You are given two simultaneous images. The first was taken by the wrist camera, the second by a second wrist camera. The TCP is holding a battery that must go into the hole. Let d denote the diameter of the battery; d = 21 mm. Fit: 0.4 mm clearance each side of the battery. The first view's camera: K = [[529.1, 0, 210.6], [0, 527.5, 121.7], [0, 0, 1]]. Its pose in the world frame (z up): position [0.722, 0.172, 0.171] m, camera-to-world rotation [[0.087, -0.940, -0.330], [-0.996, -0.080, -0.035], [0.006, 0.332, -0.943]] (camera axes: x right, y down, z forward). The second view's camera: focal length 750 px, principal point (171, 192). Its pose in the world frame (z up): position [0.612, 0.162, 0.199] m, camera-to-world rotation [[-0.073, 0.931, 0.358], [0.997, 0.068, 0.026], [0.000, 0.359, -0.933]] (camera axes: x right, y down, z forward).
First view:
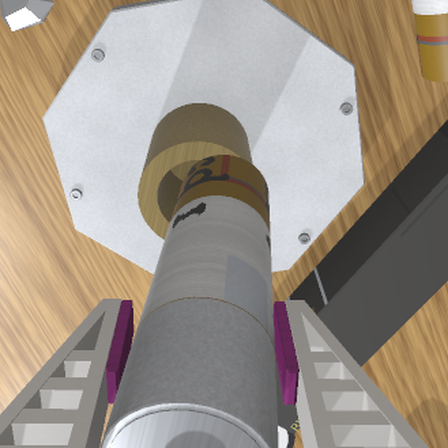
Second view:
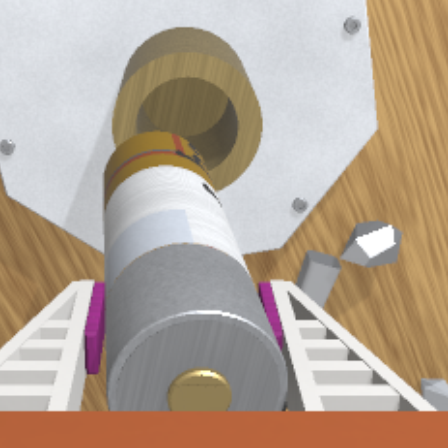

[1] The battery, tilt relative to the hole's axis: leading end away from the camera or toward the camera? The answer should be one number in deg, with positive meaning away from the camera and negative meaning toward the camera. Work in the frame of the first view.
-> 0
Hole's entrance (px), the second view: (187, 127)
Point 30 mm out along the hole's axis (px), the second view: (190, 175)
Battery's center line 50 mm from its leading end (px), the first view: (204, 346)
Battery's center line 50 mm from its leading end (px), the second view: (180, 305)
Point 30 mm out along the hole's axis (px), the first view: (195, 263)
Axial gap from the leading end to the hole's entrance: 13 mm
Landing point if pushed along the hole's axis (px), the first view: (223, 172)
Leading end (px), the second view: (155, 181)
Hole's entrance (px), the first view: (198, 197)
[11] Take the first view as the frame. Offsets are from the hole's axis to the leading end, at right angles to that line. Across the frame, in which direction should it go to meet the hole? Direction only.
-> left
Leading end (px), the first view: (224, 194)
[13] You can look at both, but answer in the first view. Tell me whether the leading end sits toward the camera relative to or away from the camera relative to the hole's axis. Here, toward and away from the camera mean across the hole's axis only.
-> Toward
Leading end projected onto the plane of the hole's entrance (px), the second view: (156, 160)
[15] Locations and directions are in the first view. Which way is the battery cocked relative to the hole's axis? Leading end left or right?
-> Right
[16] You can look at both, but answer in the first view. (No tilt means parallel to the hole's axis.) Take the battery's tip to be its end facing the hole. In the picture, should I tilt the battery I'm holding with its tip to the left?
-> Yes
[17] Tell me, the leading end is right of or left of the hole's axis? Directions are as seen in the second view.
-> Left
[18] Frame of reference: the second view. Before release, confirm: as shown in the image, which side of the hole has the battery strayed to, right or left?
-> Left
